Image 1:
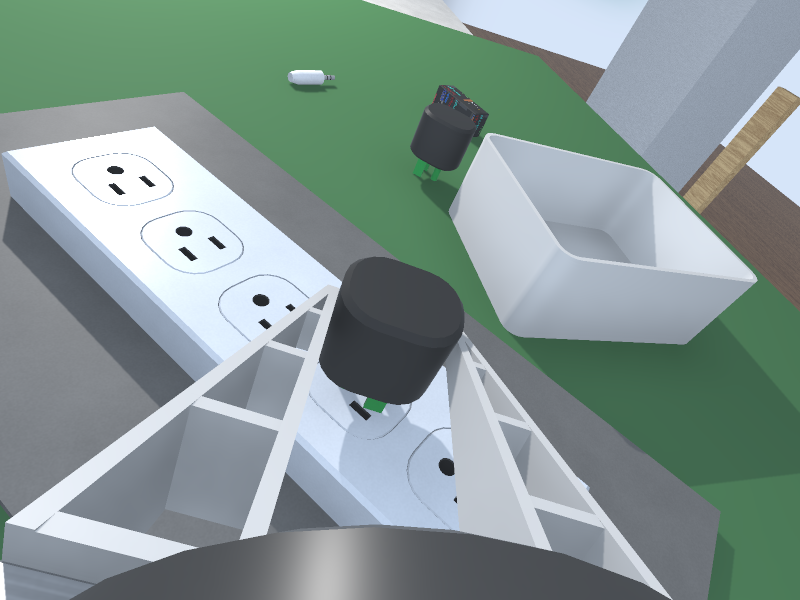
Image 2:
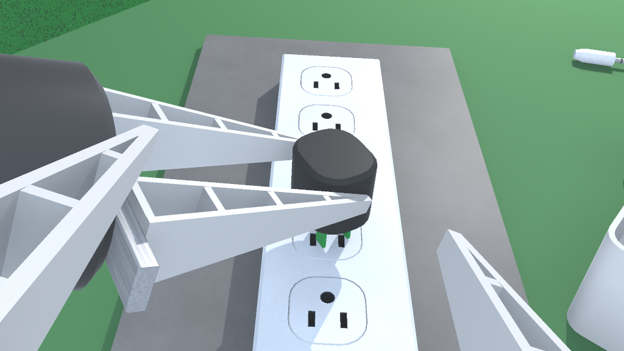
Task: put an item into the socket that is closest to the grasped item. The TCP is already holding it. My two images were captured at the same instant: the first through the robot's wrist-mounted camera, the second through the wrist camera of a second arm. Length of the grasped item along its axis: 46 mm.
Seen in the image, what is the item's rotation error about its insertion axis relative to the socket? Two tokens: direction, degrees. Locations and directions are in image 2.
anticlockwise 30
